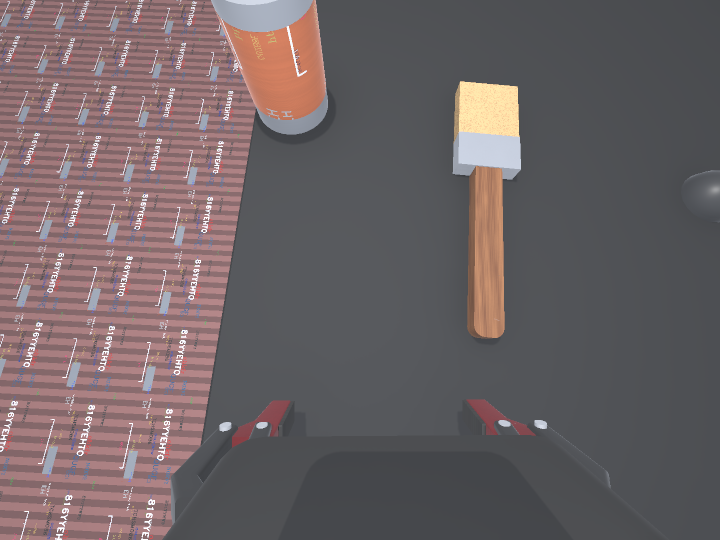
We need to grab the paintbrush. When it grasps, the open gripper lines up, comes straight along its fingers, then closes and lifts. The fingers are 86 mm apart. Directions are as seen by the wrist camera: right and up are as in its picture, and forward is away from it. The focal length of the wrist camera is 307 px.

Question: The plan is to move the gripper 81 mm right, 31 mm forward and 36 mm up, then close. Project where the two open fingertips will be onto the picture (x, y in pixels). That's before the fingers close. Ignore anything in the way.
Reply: (437, 329) and (577, 328)

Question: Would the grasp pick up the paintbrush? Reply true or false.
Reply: true
